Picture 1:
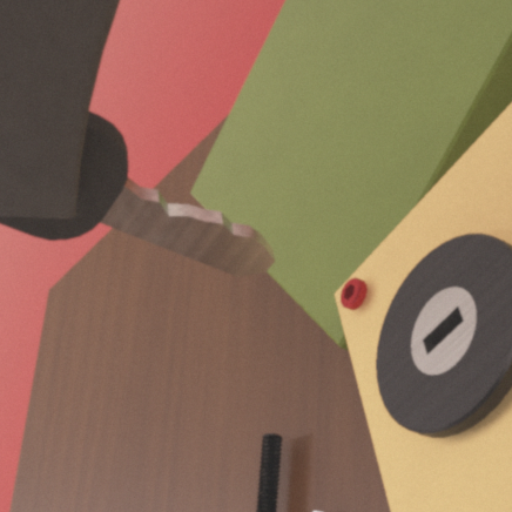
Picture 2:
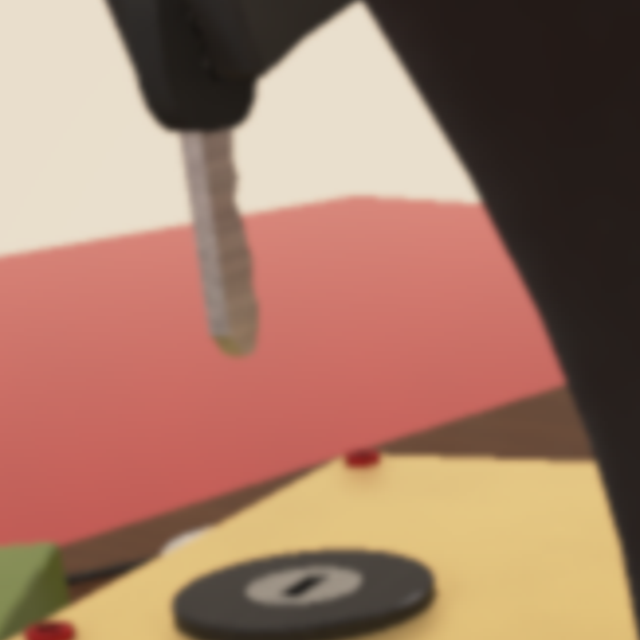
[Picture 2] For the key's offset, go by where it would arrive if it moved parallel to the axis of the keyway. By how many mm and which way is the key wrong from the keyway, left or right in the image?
3.4 mm left
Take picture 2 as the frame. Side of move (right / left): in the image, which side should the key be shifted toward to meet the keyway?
Right
